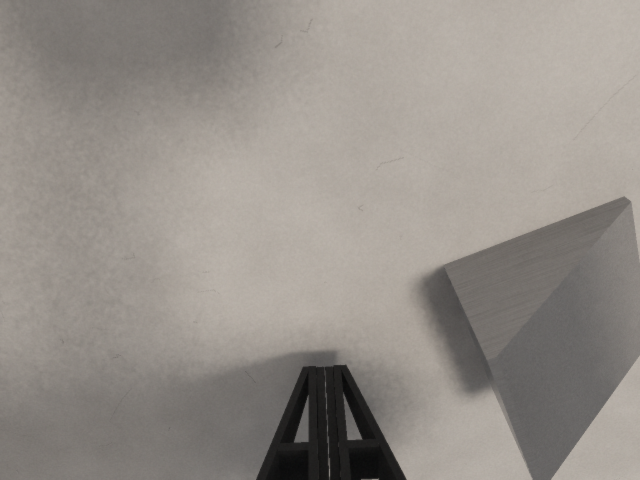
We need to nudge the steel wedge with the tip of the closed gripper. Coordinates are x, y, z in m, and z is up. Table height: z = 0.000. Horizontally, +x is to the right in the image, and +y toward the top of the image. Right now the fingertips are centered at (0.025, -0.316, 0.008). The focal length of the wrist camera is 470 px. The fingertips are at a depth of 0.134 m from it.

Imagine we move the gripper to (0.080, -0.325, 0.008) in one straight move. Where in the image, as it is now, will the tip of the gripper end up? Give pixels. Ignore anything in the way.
(509, 394)

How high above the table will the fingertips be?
0.008 m

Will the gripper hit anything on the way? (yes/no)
yes
